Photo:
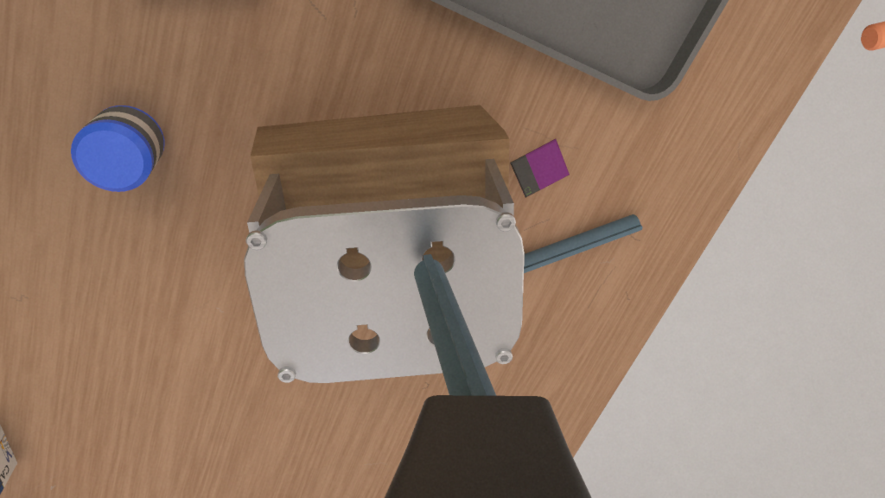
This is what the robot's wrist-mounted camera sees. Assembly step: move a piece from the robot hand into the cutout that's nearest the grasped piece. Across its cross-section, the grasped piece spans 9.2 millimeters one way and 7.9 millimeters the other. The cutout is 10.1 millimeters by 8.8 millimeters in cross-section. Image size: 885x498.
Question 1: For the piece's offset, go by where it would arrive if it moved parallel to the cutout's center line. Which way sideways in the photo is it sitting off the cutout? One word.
left

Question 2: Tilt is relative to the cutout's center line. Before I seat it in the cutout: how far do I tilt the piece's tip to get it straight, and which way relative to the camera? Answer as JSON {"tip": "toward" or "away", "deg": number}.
{"tip": "toward", "deg": 7}

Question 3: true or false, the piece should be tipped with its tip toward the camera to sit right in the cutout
true

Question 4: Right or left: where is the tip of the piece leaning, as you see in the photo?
left
